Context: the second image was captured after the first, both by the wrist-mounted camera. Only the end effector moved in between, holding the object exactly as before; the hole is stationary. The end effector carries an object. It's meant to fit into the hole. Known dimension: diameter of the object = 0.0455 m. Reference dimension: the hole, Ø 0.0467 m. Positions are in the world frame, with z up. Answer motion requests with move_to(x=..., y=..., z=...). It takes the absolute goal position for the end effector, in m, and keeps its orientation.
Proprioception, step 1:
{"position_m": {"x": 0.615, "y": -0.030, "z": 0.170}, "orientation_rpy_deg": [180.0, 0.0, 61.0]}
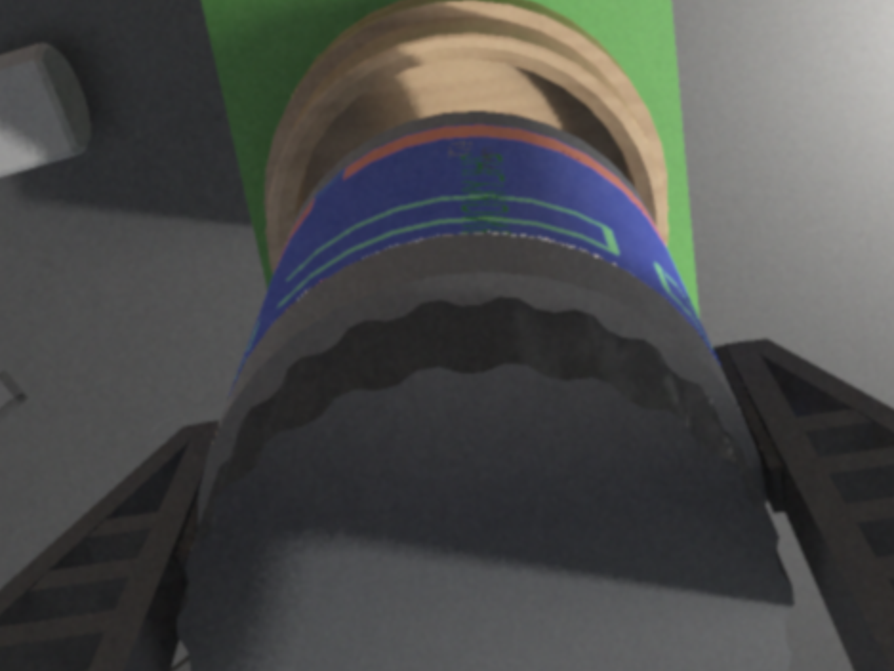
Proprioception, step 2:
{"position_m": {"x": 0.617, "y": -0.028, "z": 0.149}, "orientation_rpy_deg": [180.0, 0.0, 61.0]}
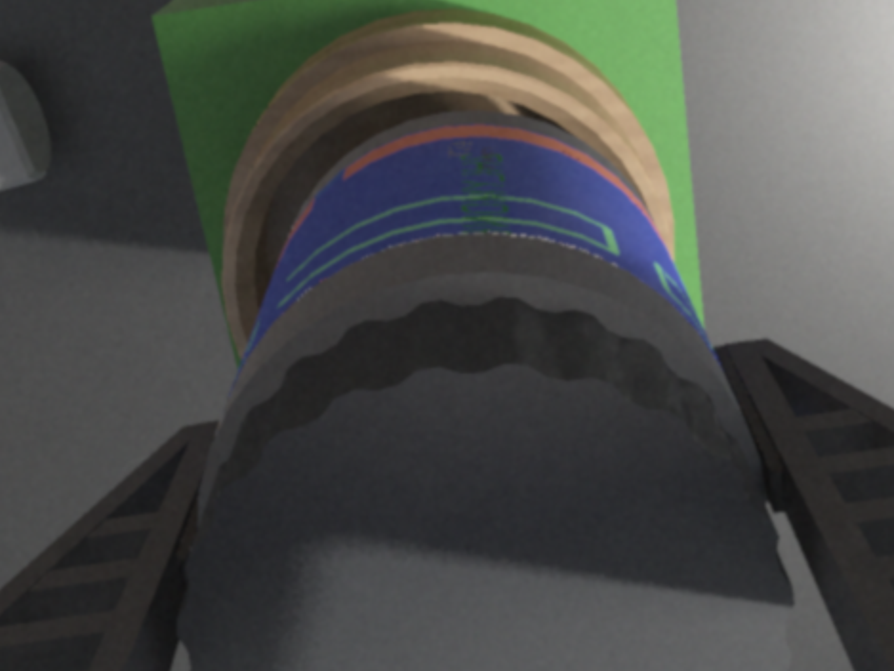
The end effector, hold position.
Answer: move_to(x=0.617, y=-0.028, z=0.149)
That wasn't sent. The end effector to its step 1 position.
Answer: move_to(x=0.615, y=-0.030, z=0.170)
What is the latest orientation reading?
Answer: [180.0, 0.0, 61.0]
